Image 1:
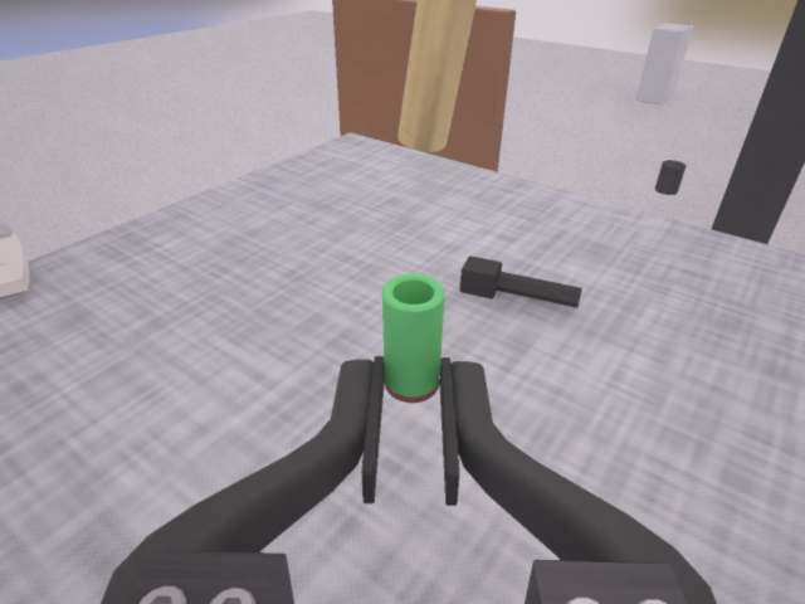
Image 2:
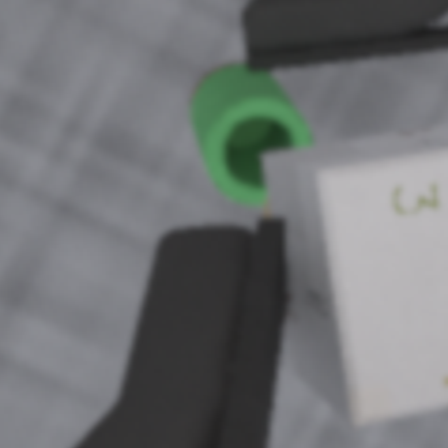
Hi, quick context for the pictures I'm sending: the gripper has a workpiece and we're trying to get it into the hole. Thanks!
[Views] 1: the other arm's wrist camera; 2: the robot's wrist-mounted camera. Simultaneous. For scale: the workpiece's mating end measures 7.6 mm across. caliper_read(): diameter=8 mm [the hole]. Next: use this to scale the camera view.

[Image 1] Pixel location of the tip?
(422, 139)
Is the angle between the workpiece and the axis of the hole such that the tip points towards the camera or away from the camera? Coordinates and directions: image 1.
away
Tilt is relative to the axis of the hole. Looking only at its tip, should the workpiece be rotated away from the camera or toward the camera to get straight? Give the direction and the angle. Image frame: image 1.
Toward the camera, 6°
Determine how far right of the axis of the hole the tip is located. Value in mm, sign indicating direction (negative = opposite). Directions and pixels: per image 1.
1.0
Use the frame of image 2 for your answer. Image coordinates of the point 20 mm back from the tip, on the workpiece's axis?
(359, 234)
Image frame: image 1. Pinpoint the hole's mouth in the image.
(413, 290)
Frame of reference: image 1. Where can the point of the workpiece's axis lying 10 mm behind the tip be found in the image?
(433, 75)
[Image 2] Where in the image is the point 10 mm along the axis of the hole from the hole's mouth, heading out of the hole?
(270, 173)
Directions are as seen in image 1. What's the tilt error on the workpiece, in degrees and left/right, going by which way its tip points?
8° left
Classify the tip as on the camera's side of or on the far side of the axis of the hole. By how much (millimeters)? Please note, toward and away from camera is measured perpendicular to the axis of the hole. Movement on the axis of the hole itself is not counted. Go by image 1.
1.0 mm to the camera's side
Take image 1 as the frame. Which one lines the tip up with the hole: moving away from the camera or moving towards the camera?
away
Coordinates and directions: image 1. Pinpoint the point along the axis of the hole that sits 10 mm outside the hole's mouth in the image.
(414, 245)
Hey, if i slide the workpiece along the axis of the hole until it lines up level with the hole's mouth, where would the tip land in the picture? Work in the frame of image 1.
(418, 293)
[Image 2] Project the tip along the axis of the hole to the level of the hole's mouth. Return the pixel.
(268, 142)
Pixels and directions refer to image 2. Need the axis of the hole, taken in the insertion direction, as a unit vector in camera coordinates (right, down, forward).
[-0.18, -0.17, 0.97]
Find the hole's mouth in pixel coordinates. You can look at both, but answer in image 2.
(259, 153)
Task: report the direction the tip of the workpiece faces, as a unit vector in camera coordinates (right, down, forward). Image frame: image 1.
[-0.14, 0.71, 0.69]
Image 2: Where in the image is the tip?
(304, 210)
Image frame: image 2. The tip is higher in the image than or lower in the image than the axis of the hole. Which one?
higher
